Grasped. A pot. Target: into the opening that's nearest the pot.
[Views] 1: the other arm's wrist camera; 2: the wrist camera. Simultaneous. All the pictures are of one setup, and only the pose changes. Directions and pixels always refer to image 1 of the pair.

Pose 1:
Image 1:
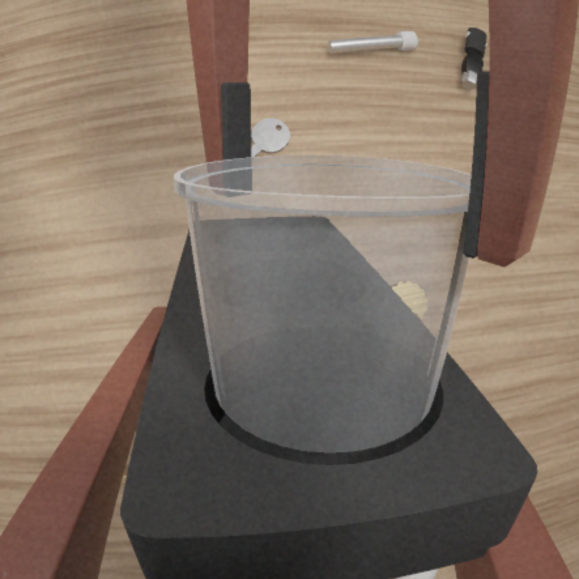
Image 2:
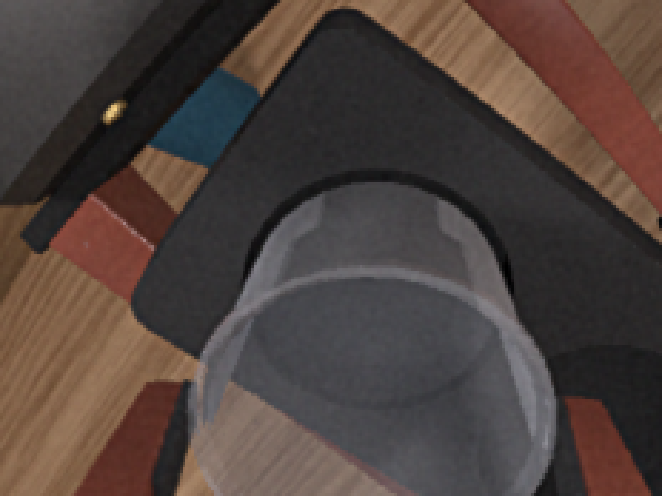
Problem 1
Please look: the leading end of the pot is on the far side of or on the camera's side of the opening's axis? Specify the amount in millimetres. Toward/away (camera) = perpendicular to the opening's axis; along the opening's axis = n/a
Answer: 0 mm

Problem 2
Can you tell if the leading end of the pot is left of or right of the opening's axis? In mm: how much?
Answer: 0 mm

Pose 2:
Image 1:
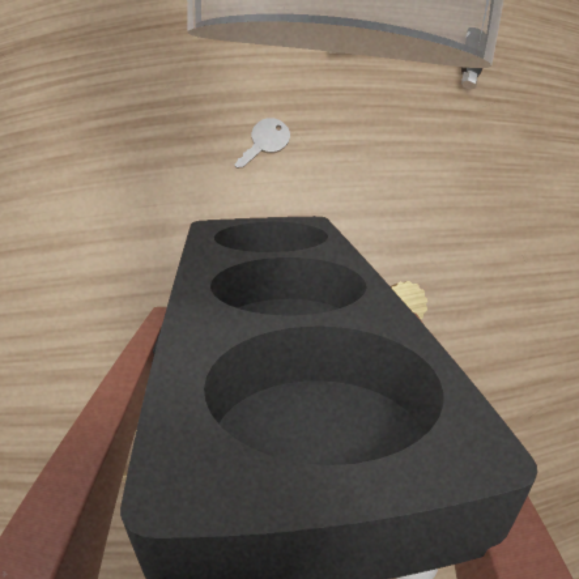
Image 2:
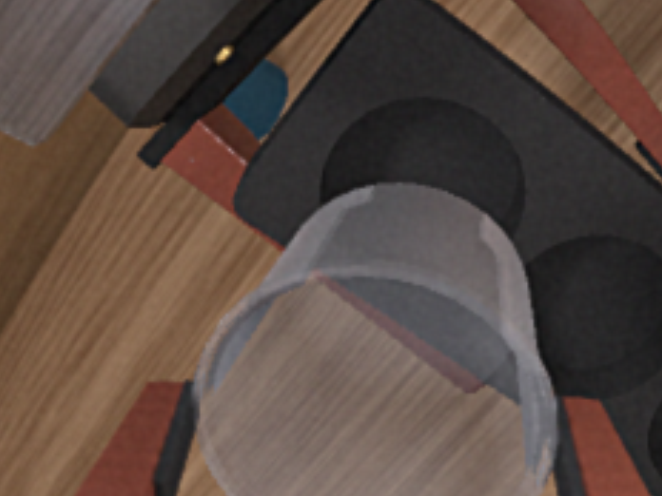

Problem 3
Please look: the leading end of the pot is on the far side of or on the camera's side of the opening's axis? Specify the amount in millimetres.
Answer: 6 mm to the camera's side

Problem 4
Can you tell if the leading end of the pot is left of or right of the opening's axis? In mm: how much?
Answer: 1 mm right

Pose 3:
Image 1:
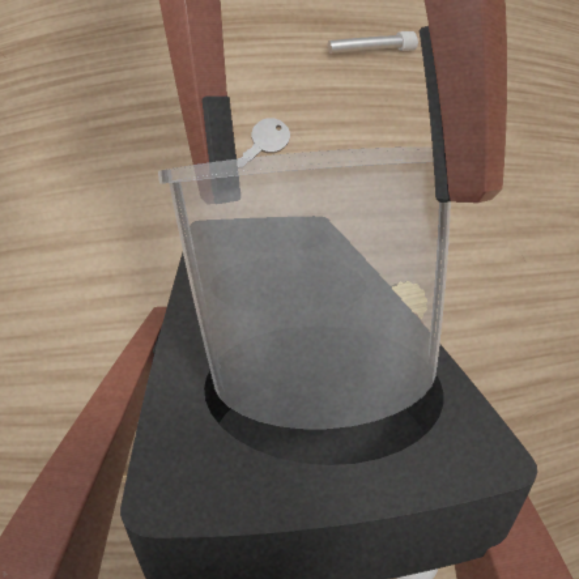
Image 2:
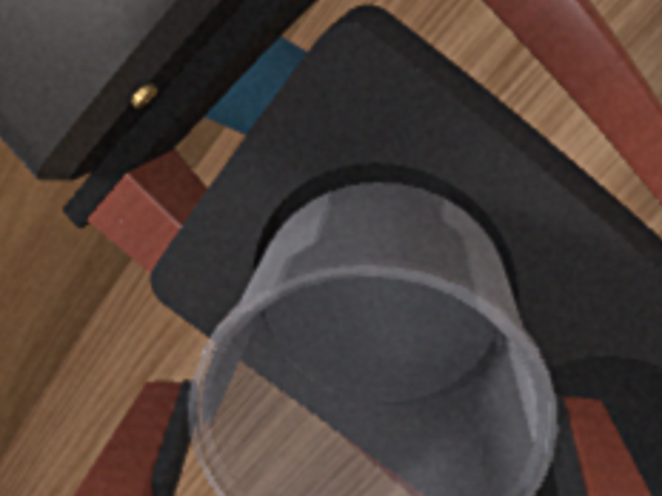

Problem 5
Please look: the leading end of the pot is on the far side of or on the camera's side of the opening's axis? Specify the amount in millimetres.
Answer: 0 mm

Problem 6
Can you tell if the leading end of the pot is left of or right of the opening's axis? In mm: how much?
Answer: 0 mm
